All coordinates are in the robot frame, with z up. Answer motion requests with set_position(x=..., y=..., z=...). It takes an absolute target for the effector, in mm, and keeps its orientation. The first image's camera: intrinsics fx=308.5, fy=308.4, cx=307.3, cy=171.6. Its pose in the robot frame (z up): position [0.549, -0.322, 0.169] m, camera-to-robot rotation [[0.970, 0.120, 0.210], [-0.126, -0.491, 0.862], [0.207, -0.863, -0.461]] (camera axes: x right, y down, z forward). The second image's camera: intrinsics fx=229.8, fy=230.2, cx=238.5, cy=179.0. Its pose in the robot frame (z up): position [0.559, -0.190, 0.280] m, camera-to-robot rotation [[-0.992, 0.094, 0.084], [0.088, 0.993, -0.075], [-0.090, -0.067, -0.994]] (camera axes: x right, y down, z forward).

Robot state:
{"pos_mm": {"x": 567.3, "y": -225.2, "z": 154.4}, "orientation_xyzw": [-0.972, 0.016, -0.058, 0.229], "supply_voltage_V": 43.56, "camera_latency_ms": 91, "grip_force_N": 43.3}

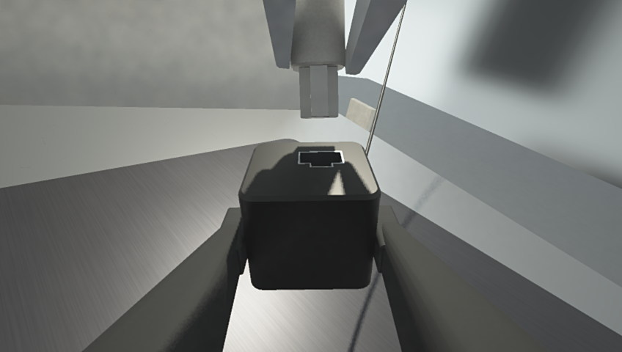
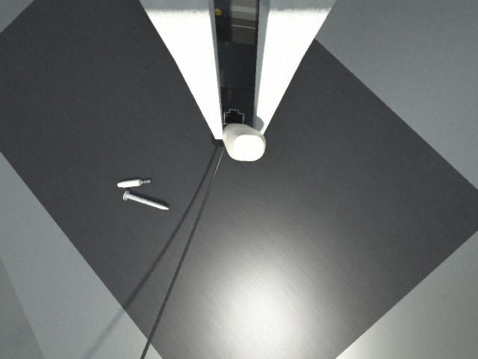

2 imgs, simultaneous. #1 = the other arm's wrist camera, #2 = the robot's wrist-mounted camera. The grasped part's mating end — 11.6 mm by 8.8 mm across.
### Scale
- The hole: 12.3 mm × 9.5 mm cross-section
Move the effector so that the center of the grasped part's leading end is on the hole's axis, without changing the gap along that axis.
set_position(x=565.9, y=-236.8, z=154.3)
